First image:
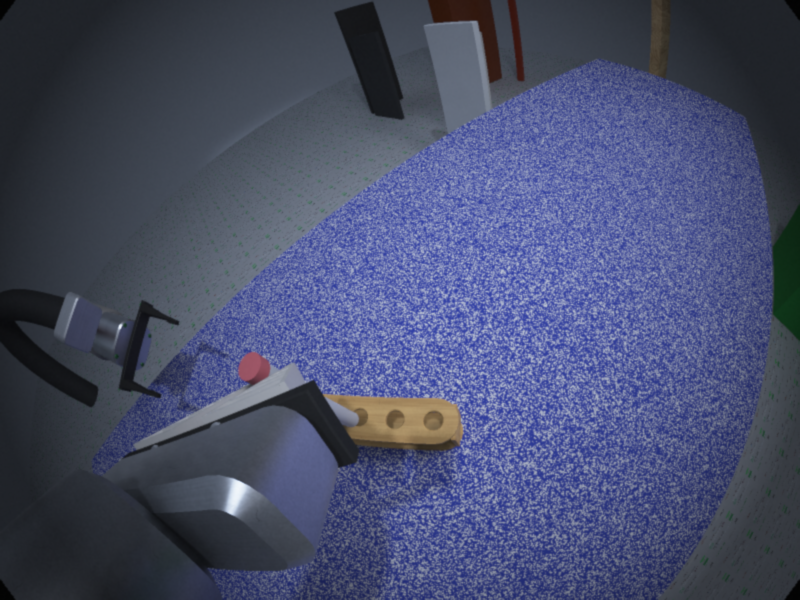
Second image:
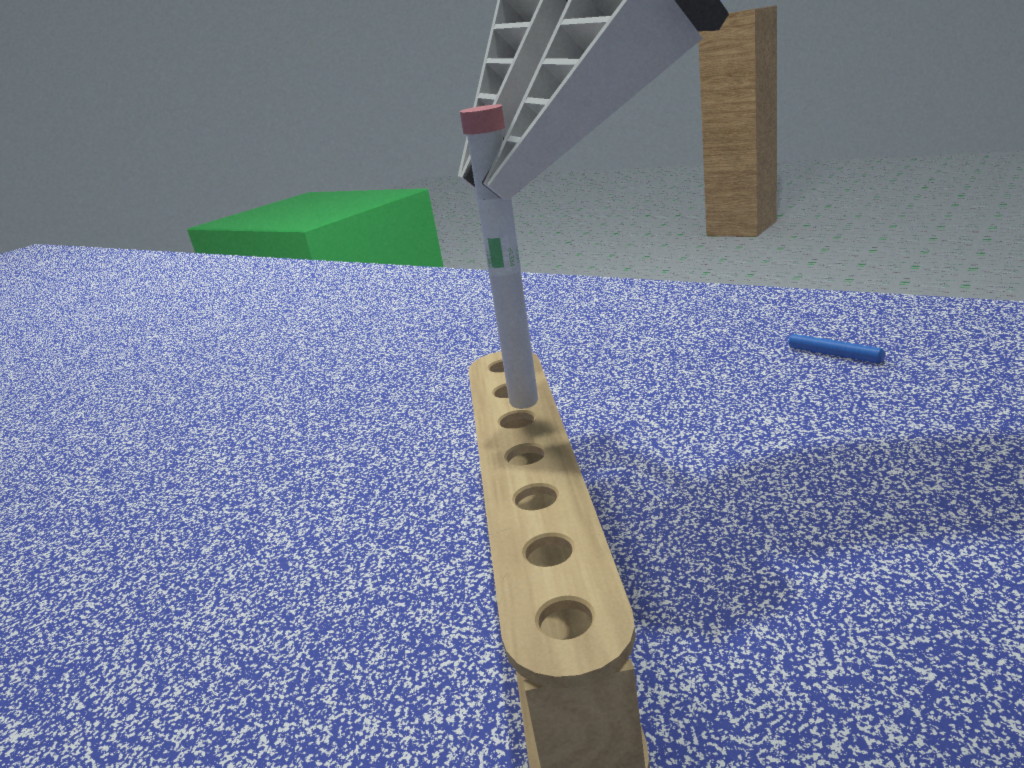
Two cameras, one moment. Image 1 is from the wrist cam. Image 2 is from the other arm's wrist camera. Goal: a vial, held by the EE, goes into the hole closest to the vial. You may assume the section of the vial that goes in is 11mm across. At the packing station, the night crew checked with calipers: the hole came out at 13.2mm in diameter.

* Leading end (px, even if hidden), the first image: [352, 419]
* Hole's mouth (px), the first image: [358, 417]
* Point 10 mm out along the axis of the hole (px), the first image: [352, 414]
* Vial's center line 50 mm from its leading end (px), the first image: [314, 401]
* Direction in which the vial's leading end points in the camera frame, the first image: [0.29, 0.53, 0.80]
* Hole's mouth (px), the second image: [516, 419]
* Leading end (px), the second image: [524, 402]
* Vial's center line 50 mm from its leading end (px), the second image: [505, 274]
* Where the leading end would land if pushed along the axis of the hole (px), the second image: [526, 418]
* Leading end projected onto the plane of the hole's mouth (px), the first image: [355, 421]
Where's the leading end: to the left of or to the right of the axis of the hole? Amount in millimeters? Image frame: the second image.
Right, 4 mm
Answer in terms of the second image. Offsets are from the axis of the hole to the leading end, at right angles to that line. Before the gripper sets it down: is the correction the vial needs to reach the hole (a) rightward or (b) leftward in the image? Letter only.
b
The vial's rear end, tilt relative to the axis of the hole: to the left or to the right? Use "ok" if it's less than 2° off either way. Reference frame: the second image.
ok
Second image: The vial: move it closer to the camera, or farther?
Farther
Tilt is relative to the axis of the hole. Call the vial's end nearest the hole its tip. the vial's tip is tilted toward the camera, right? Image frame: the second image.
no
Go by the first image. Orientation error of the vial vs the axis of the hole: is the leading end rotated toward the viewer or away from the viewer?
Toward
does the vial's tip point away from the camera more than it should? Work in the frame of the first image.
no
